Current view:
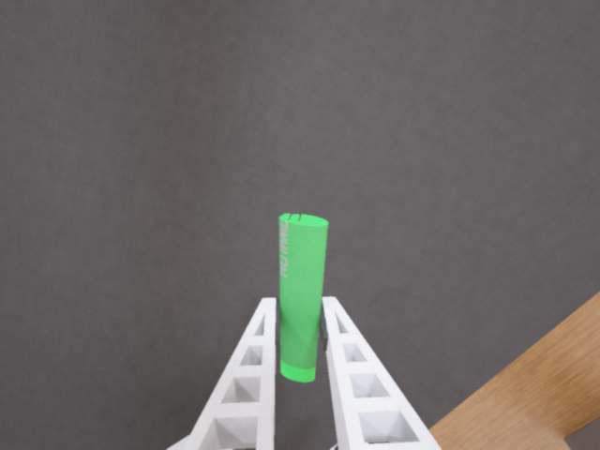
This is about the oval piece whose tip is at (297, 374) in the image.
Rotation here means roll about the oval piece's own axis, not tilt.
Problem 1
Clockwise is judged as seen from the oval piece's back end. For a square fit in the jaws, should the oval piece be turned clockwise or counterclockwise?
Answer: Counterclockwise
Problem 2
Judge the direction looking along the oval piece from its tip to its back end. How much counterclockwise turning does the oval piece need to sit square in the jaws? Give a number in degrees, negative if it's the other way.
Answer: -16.4
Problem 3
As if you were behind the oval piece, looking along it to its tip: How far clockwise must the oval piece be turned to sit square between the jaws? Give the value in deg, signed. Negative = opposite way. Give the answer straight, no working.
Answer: -16.4
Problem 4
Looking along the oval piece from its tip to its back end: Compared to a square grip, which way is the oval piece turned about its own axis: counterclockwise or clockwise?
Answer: Counterclockwise
